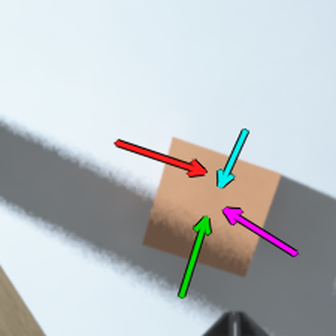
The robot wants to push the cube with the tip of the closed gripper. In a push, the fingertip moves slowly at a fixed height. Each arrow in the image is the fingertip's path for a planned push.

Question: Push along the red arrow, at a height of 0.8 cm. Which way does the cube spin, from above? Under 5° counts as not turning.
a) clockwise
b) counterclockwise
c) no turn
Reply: a
